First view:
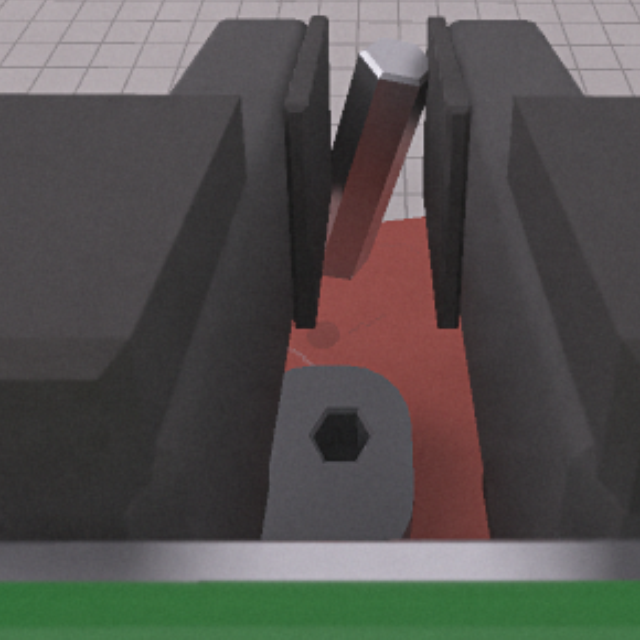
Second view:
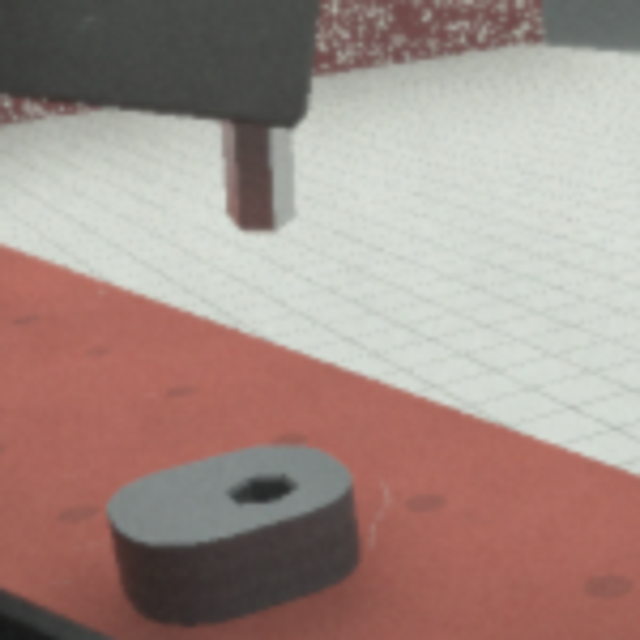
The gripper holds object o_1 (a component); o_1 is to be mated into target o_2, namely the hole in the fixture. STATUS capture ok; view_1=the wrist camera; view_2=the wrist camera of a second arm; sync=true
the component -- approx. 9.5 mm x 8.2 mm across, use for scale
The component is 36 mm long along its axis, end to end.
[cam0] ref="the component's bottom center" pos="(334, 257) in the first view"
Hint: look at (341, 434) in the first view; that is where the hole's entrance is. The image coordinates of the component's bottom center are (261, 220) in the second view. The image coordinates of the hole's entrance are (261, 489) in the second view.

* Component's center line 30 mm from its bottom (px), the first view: (387, 96)
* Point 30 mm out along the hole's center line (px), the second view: (231, 291)
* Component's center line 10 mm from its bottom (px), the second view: (257, 152)
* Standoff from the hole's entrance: 38.8 mm
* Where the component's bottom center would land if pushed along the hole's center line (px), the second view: (297, 478)
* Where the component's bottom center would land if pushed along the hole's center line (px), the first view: (342, 403)
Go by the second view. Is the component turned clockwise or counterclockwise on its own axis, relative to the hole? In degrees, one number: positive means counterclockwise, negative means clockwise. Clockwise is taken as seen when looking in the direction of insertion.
0
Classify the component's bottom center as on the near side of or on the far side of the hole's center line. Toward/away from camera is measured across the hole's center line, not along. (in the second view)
Far side
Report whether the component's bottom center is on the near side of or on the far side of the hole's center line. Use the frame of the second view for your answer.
Far side
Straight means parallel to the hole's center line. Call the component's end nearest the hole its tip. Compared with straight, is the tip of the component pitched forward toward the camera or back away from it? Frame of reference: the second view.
The tip is pitched back away from the camera.
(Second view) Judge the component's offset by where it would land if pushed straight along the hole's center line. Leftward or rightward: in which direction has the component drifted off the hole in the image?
Rightward
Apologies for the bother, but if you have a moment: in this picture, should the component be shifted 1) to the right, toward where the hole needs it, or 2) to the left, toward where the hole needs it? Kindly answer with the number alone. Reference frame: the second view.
2
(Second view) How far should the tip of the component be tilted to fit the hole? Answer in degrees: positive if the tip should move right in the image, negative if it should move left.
+4°
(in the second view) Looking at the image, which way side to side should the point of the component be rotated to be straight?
Right
